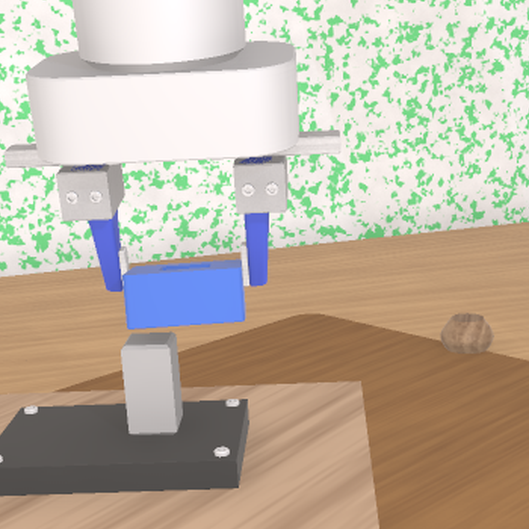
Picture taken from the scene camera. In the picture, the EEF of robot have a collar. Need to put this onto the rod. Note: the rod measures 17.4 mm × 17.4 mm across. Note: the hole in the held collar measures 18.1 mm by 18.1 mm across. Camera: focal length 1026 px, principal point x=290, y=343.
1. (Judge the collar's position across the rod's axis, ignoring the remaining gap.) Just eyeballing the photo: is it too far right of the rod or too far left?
It's too far right.

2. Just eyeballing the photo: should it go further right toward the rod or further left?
It should go further left.

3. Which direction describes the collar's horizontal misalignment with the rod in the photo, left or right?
Right

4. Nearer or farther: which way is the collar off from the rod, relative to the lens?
Farther

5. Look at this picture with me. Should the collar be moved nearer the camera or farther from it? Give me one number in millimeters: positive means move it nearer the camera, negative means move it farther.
+3.7 mm

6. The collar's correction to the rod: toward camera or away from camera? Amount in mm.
Toward camera, 3.7 mm.

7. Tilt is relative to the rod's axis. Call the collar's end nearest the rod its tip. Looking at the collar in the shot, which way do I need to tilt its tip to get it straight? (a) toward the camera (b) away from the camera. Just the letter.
b
